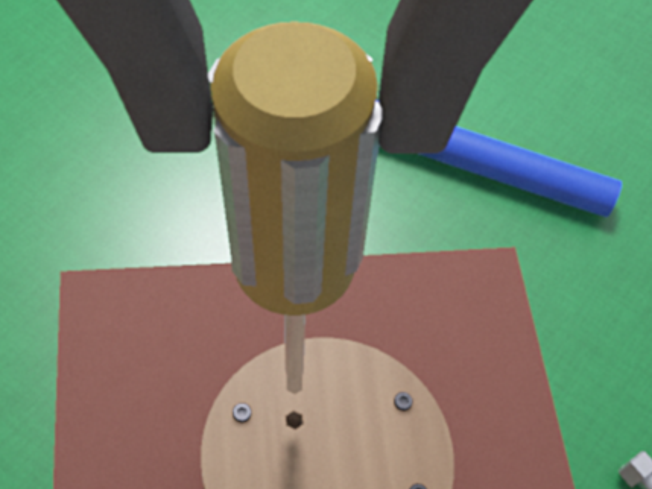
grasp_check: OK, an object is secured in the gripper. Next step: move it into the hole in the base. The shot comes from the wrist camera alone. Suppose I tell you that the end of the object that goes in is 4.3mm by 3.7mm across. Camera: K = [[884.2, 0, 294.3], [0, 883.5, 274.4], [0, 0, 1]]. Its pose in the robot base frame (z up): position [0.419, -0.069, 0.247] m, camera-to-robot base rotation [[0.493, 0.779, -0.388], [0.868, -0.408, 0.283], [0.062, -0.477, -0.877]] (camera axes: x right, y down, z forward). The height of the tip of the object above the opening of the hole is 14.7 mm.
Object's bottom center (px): (294, 386)
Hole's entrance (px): (294, 420)
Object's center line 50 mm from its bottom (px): (294, 289)
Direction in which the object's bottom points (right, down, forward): [0.00, 0.47, 0.88]
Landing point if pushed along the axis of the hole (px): (291, 407)
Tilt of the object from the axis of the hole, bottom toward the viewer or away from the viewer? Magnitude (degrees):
Away, 1°
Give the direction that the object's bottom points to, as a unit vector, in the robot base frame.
[0.03, 0.06, -1.00]
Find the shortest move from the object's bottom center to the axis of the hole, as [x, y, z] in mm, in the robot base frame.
[3.3, -0.9, 0.0]
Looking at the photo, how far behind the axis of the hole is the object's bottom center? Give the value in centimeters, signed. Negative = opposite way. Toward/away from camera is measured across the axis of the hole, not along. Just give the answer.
0.3
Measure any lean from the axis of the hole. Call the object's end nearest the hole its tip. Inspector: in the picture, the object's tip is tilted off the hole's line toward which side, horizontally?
Right
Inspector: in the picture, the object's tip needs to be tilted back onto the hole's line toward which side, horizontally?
Left
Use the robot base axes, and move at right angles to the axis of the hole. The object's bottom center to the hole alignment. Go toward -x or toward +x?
+x
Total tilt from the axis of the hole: 4°
